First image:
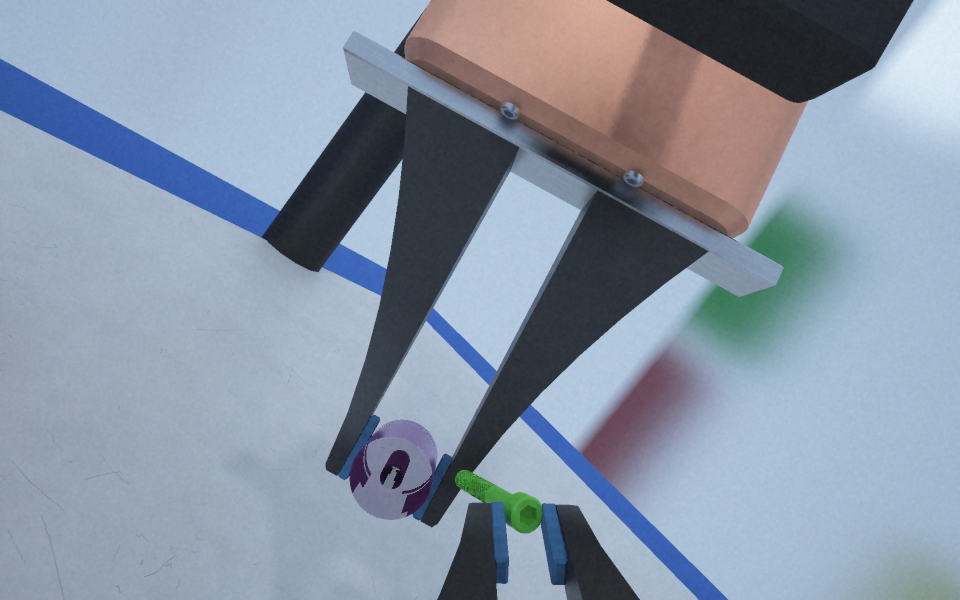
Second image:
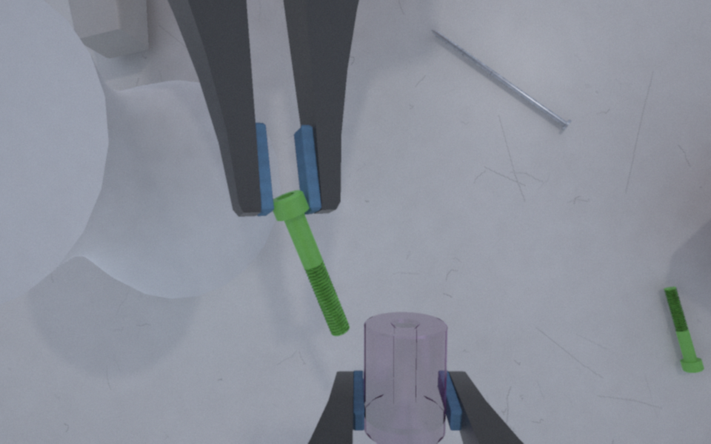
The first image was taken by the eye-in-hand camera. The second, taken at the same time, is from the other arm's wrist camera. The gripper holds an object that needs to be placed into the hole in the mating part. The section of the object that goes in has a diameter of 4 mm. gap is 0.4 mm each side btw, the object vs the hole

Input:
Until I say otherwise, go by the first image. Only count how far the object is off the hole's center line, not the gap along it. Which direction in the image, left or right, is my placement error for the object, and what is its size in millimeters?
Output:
Right, 15 mm

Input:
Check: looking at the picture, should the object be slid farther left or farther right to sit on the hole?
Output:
Farther left
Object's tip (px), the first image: (463, 479)
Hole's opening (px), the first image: (390, 478)
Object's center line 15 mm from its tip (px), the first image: (494, 496)
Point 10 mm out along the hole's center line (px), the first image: (384, 491)
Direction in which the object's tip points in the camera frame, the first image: [-0.40, 0.04, 0.91]
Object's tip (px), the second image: (340, 330)
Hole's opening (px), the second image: (405, 323)
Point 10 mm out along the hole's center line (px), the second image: (405, 276)
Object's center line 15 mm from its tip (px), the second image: (312, 263)
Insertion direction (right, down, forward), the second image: [0.00, 0.99, 0.10]
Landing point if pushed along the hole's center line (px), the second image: (340, 334)
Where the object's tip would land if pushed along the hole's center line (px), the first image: (463, 478)

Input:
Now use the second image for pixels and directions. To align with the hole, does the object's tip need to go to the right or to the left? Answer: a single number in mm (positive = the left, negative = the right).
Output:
-13

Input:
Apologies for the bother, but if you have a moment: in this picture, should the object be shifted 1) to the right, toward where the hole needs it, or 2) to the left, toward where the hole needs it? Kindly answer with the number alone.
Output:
1

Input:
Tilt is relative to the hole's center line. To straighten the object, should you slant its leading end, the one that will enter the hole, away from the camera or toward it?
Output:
toward

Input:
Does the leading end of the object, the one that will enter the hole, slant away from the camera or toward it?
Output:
away
